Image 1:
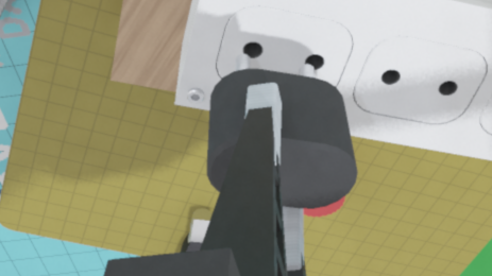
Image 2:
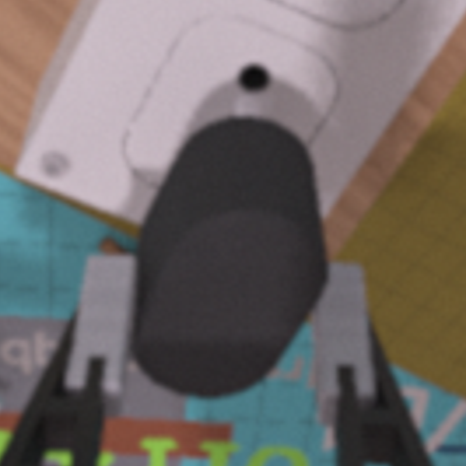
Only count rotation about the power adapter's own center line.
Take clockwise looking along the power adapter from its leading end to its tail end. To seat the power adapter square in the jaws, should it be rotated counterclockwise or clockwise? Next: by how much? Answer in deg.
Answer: Clockwise, 23°
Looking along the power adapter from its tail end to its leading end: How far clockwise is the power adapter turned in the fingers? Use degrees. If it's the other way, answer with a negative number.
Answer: 23
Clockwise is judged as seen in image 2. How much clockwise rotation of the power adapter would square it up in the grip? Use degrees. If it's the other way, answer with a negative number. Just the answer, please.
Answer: -23
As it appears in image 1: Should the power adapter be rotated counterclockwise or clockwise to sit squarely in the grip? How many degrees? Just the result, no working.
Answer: Counterclockwise, 23°
